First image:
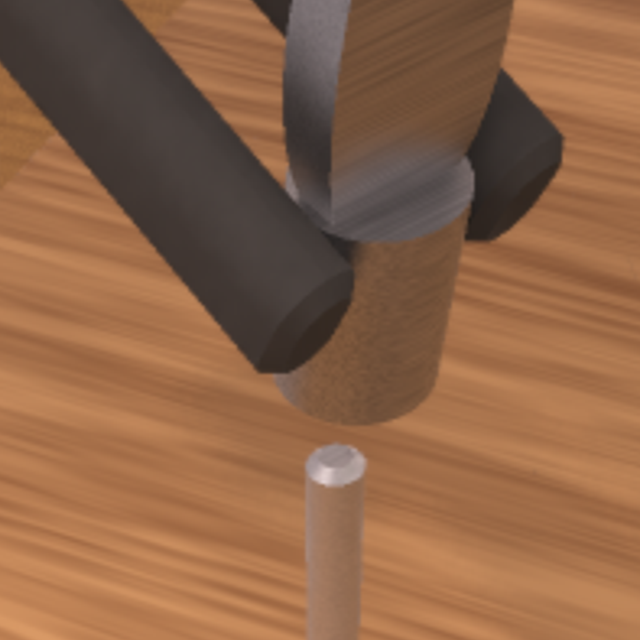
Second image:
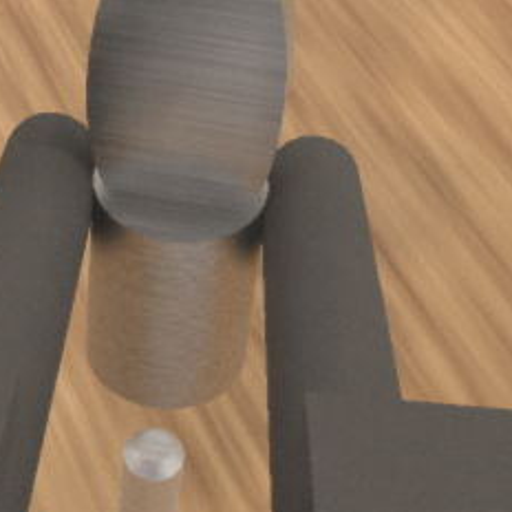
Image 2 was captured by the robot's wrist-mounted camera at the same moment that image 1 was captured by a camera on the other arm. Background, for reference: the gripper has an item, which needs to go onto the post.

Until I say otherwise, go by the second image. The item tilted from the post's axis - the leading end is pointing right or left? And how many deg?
right, 1 degree

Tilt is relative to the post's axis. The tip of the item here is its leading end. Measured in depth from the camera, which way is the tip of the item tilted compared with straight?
Toward the camera

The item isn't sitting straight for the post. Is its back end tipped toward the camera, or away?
Away

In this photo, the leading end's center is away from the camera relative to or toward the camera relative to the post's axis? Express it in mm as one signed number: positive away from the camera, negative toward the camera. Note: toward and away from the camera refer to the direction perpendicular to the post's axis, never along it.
2.5

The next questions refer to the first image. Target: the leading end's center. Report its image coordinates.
(354, 367)

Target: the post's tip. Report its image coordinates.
(335, 456)

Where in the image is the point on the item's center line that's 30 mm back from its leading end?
(388, 107)

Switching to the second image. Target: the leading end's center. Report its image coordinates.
(166, 346)

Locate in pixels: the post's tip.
(154, 446)

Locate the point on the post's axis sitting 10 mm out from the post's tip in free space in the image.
(161, 389)

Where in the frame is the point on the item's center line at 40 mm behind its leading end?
(194, 35)

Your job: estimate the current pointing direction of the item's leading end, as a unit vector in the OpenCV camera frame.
[-0.08, 0.84, 0.53]

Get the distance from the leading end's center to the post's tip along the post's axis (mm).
13.8 mm

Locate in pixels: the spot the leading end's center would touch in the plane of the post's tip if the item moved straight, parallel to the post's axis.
(157, 426)

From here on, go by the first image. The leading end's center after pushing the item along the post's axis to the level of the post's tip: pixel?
(351, 467)

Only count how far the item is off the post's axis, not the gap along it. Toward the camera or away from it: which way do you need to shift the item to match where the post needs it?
Away

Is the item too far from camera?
No
